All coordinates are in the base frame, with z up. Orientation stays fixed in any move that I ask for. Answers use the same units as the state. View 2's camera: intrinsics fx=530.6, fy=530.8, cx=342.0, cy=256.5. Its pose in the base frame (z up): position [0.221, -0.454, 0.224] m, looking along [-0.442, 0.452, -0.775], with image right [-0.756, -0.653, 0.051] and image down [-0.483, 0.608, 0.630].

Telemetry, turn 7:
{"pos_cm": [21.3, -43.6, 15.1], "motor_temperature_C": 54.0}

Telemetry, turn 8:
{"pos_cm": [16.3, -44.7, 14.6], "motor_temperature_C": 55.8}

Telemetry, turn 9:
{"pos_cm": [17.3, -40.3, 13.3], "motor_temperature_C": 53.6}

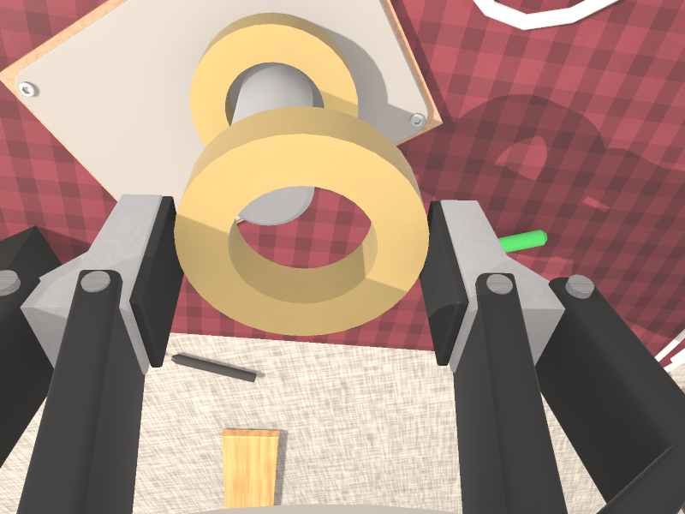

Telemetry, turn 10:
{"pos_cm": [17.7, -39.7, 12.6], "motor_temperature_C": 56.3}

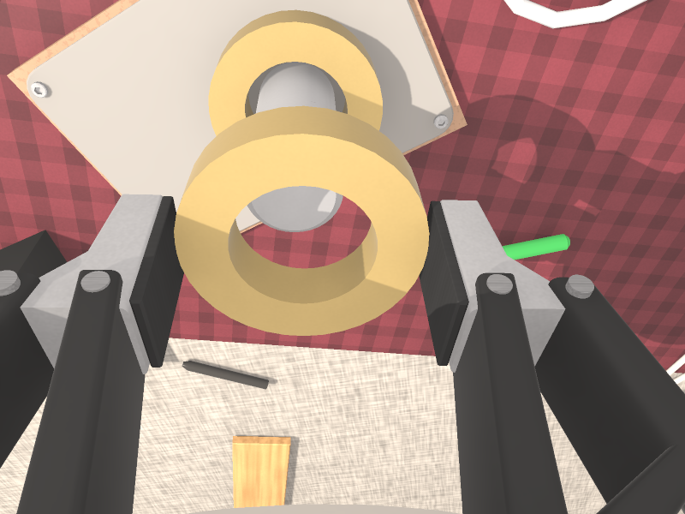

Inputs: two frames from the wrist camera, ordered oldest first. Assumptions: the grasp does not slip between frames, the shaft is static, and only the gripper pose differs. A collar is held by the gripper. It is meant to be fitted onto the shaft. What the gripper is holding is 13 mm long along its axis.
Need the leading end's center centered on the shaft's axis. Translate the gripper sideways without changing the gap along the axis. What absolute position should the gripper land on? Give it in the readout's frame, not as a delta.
[18.0, -39.6, 12.6]

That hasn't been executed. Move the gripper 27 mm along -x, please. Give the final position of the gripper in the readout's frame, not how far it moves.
[15.0, -39.7, 12.6]

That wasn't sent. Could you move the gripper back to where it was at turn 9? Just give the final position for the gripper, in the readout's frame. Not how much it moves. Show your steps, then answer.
Now at [17.7, -39.7, 12.6]
Move by [-0.4, -0.6, 0.7]
x: 17.7 - 0.4 = 17.3
y: -39.7 - 0.6 = -40.3
z: 12.6 + 0.7 = 13.3
So: [17.3, -40.3, 13.3]
